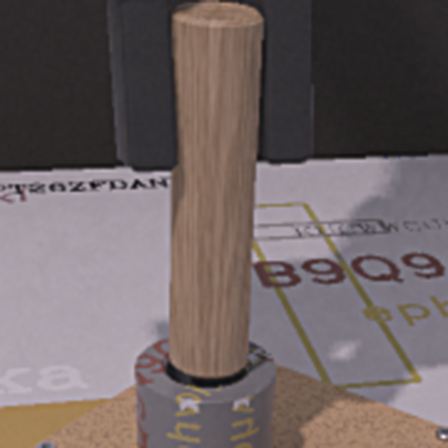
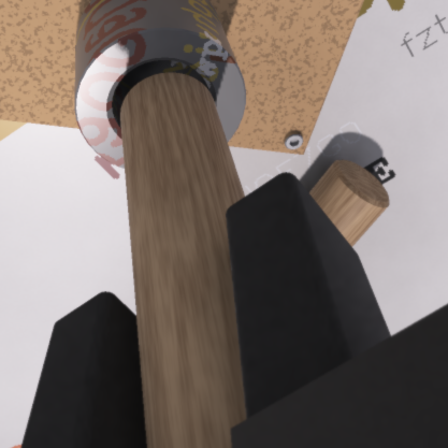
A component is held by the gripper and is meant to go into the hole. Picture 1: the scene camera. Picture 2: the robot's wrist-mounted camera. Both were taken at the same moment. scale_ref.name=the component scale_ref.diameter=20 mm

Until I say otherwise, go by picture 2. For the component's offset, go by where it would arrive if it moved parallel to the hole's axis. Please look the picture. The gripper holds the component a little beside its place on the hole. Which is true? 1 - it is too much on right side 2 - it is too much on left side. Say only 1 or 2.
1
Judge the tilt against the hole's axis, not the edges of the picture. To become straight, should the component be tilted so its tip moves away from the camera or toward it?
It should be tilted so its tip moves toward the camera.
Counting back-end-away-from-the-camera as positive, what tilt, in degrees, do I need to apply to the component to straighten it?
1.9 degrees
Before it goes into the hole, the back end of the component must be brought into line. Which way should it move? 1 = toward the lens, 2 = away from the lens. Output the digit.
2
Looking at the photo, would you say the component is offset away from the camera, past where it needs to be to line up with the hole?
Yes
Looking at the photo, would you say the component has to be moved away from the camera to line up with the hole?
No
